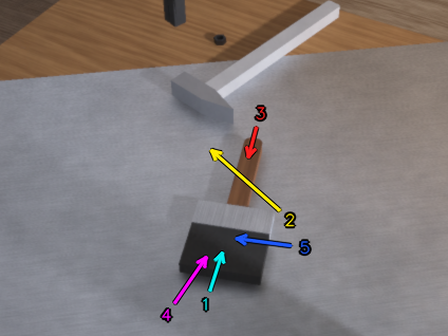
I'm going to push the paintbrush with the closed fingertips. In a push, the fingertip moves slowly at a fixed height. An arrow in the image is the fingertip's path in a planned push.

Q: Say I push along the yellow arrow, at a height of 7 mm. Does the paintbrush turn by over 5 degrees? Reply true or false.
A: true
